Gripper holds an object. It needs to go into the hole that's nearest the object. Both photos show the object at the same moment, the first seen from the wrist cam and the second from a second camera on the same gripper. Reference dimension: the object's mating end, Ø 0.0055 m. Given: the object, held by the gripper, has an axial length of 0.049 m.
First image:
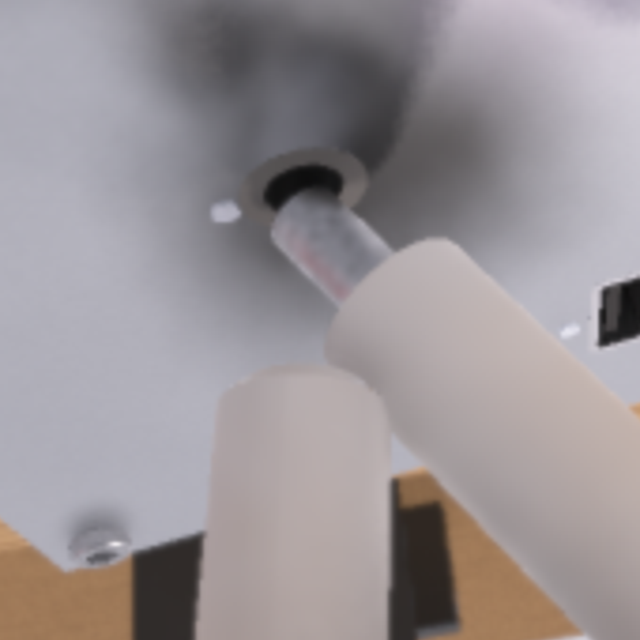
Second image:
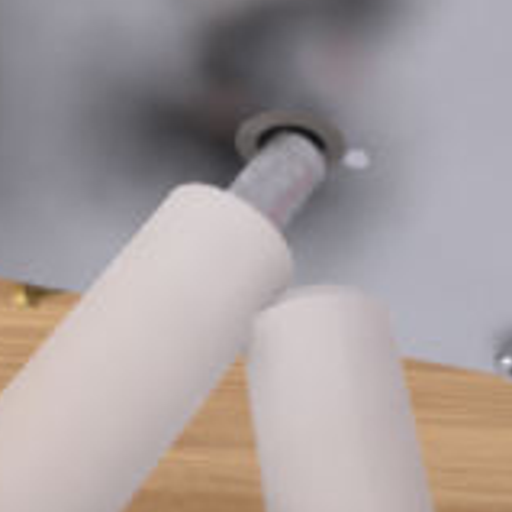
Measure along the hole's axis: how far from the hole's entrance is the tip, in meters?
0.0010 m

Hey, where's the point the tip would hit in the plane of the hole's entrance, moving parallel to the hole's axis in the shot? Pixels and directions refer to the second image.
(303,141)

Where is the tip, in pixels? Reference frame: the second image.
(301,150)

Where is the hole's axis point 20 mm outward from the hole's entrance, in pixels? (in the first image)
(369,434)

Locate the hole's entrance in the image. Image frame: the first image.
(303,189)

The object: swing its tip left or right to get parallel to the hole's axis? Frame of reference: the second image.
left

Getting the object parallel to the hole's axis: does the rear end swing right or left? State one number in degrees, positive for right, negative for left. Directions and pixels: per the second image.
25.4

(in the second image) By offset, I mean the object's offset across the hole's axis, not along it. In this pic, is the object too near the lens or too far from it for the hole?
Too near

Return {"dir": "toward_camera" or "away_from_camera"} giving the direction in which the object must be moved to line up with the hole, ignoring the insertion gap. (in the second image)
{"dir": "away_from_camera"}

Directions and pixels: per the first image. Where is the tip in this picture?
(296,210)

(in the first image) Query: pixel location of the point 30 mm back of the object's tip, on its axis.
(585,496)

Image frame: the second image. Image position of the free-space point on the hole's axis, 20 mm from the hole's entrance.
(261,355)

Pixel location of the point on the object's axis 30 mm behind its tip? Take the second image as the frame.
(88,417)

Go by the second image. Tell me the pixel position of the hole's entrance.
(290,145)

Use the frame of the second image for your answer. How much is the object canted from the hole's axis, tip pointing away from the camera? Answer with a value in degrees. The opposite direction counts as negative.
3.5

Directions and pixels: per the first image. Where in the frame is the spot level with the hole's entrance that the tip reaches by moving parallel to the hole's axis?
(293,199)
